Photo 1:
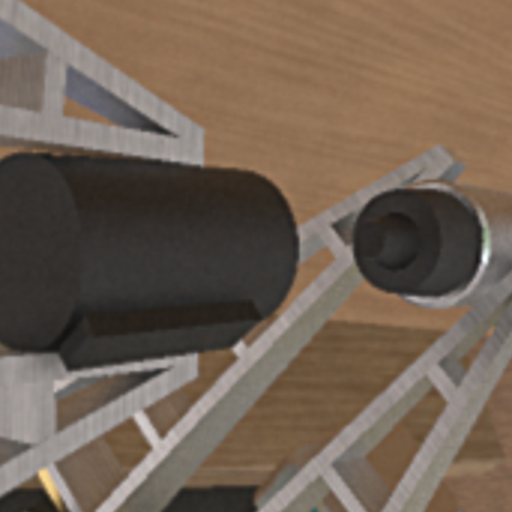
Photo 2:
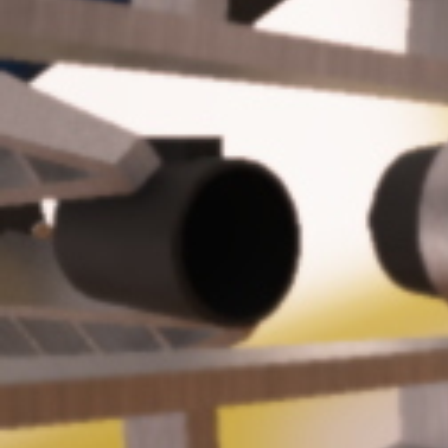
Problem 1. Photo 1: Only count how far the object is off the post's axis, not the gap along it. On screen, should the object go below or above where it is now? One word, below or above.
above

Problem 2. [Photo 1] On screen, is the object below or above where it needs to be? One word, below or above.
below

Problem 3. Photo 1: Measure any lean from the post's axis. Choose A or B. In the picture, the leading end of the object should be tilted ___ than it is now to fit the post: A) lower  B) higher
A

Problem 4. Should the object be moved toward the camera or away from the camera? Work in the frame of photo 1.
toward the camera

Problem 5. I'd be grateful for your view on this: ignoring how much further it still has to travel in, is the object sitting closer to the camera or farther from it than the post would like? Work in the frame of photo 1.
farther
